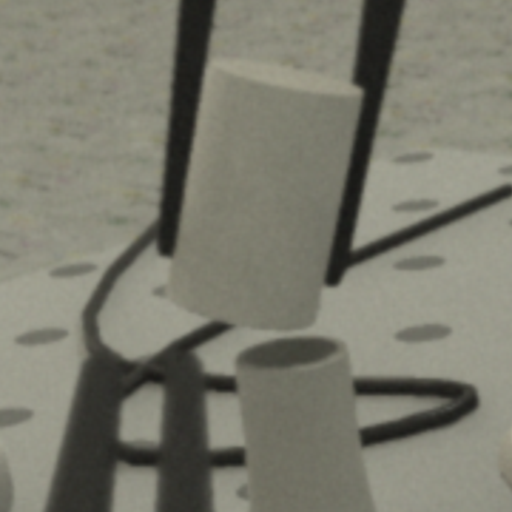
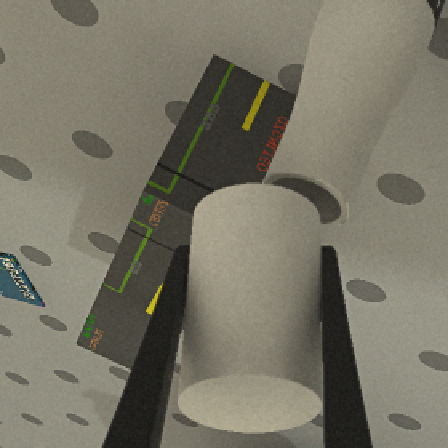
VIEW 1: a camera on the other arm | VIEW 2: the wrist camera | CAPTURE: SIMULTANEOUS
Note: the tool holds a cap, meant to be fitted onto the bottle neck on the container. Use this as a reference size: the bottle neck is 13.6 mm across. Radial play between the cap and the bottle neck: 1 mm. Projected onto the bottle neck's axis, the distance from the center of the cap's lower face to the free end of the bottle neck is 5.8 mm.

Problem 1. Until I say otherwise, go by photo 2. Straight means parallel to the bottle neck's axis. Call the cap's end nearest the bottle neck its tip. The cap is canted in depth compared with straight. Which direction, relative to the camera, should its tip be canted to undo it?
Toward the camera
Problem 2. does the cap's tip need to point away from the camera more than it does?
no
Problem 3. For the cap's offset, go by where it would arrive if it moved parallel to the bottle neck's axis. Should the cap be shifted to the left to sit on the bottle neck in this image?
No
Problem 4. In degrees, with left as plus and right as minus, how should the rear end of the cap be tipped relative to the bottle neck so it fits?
+18°
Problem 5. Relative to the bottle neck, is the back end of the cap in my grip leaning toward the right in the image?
Yes
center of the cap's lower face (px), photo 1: x=240, y=307
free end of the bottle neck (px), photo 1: x=291, y=352
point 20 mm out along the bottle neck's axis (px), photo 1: x=270, y=187
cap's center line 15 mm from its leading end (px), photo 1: x=264, y=184
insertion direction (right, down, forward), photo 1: [0.12, 0.97, 0.20]
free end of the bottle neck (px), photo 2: x=304, y=201
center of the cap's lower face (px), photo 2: x=256, y=218
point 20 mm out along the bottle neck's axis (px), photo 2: x=257, y=319
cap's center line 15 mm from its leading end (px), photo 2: x=253, y=313
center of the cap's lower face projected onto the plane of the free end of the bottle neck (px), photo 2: x=270, y=186
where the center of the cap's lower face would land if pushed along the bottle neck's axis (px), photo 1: x=246, y=355
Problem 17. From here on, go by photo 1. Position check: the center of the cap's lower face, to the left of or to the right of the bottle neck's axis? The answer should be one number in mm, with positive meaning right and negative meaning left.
-5.3
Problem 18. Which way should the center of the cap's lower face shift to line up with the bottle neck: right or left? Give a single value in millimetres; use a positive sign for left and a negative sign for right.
-5.3
